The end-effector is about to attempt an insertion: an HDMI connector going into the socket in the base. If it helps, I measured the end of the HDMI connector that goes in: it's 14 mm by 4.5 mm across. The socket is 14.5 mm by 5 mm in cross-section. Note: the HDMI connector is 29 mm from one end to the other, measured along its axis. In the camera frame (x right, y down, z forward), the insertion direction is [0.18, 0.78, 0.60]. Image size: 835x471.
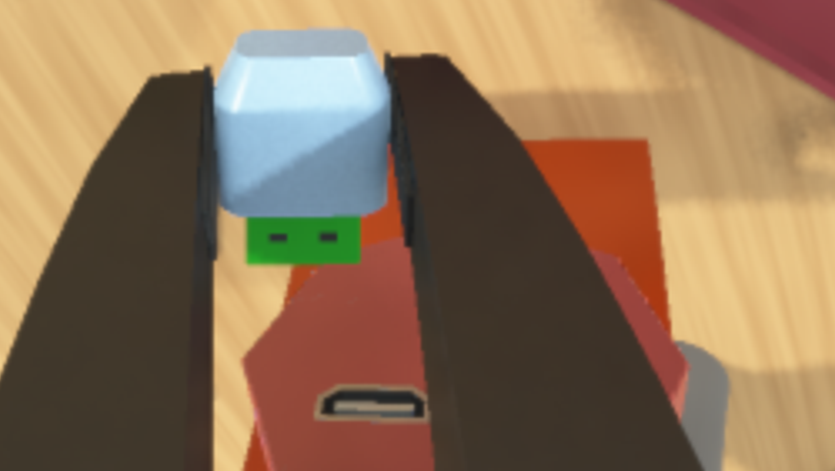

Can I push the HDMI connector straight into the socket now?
Not yet. Tilt the HDMI connector's rear end 8° left and 5° towards the camera, pivoting on its leading end. Turn it 11° clockwise, as seen from its rear end. Move the HDMI connector 6.5 mm right. Then guide it straight in.
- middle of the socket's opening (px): (373, 403)
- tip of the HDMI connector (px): (302, 255)
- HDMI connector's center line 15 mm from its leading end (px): (302, 151)
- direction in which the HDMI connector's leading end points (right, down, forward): [0.05, 0.85, 0.53]
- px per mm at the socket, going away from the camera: 5.3
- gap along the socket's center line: 28.8 mm
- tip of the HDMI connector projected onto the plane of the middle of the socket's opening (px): (327, 408)
